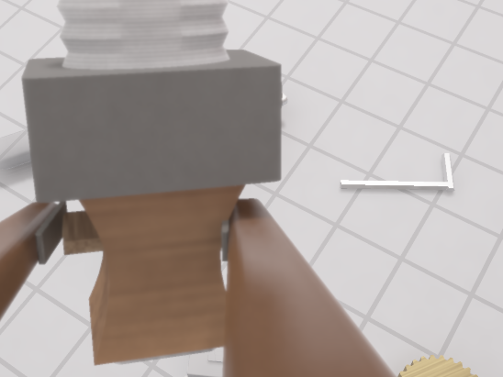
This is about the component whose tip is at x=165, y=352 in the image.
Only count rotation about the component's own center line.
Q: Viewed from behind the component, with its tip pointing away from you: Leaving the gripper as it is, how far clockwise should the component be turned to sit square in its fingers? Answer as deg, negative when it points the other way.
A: 14
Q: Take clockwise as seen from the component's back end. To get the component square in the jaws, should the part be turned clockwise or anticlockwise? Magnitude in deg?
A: clockwise, 14 deg
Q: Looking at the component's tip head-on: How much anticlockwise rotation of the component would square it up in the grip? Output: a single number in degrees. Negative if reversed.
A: 14
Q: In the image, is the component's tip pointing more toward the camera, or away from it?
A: away
